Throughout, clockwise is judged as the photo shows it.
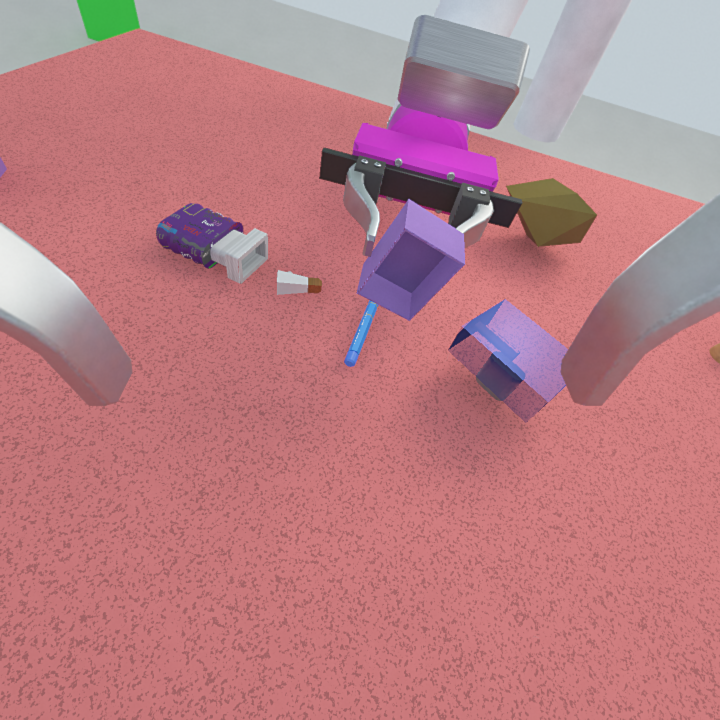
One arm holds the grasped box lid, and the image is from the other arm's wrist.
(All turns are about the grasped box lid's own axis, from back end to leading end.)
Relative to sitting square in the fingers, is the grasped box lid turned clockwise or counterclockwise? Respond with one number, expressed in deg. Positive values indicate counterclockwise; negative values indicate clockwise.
-18.5
